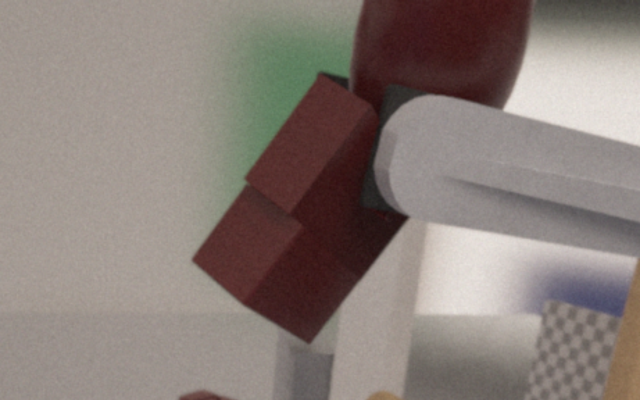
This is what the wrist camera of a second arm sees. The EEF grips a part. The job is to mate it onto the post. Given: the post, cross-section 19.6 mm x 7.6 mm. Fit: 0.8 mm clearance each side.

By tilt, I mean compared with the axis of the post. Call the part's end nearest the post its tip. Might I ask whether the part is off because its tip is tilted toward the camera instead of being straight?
Yes
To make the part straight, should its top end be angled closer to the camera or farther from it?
It should be angled closer to the camera.
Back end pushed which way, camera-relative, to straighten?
Toward the camera.
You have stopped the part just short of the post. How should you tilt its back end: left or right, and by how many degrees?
Left, 33°
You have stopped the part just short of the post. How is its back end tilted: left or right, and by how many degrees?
Right, 33°
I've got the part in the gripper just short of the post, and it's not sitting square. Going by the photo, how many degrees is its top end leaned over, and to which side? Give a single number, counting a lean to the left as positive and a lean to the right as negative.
-33°
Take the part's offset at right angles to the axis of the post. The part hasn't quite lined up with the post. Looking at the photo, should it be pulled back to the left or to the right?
It should be pulled back to the right.
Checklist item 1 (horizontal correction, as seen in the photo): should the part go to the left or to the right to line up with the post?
Right
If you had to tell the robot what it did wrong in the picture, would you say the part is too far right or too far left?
I'd say it's too far left.
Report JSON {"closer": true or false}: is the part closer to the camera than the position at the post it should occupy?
{"closer": true}
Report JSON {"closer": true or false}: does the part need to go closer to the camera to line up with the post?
{"closer": false}
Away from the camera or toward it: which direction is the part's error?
Toward the camera.
